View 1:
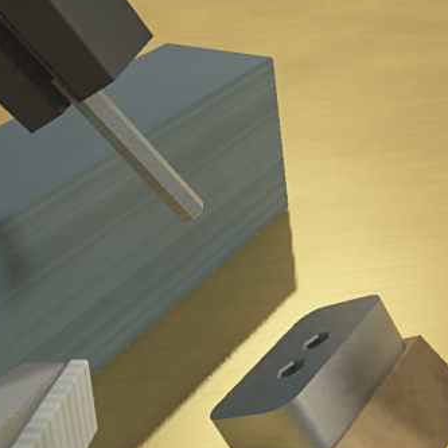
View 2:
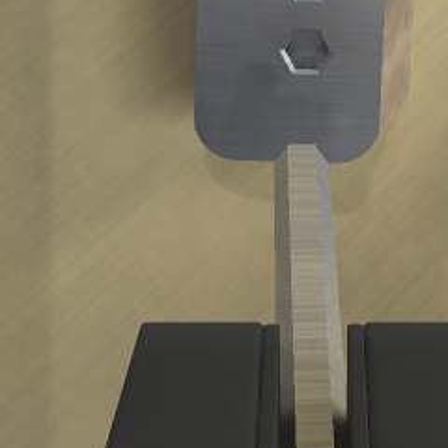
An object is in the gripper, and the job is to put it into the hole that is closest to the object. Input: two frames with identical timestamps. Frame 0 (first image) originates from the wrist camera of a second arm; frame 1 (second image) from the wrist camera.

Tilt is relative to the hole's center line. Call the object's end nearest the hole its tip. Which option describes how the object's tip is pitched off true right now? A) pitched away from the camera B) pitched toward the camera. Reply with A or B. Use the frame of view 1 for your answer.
A
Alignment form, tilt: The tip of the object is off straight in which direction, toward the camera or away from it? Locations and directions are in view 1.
The tip is off straight by 13° away from the camera.
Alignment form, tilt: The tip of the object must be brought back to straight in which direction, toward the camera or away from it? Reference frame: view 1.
The tip must be brought back 13° toward the camera.
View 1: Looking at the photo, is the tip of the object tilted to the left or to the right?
To the right.
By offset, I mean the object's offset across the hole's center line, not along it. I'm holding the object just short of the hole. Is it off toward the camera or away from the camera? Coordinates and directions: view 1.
It's off away from the camera.
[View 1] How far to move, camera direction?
0.7 mm toward the camera.
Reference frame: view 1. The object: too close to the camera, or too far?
Too far
